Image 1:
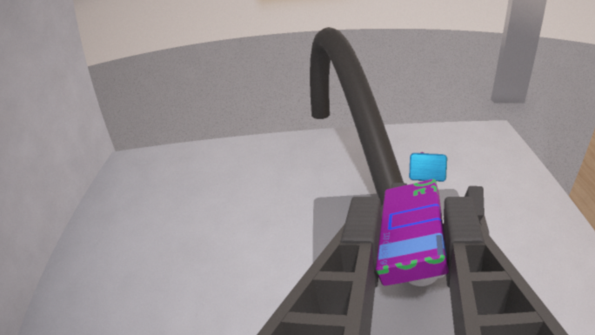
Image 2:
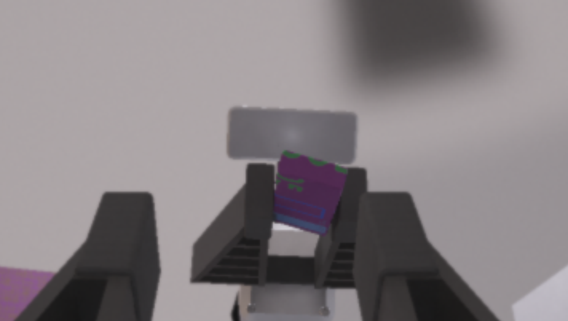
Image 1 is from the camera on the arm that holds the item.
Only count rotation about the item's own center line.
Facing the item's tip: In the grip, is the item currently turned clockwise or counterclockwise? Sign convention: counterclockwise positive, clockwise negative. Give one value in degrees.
-15

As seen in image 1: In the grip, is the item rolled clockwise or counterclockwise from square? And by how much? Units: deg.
15° counterclockwise

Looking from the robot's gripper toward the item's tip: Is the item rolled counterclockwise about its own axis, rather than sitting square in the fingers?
yes

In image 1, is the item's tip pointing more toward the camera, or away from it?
away

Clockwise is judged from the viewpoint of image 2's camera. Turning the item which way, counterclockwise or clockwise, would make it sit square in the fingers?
counterclockwise
